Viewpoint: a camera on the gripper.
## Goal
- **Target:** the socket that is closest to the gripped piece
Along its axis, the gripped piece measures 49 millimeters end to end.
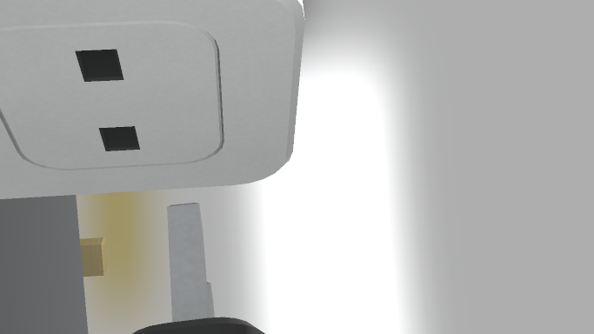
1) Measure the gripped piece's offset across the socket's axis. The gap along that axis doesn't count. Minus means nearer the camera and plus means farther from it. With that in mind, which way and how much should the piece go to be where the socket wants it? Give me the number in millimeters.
+3.6 mm

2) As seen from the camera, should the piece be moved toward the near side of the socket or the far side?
far

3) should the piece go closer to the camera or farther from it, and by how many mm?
farther from the camera, 3.6 mm

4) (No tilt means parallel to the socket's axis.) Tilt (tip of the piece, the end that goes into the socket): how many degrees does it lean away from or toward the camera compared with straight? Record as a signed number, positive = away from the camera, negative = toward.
7°

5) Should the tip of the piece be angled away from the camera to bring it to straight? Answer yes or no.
no

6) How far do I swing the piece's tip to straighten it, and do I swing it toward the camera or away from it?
7°, toward the camera

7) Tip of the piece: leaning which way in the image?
Left

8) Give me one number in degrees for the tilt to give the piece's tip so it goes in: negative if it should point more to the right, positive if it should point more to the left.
-2°

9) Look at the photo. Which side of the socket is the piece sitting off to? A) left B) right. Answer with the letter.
B
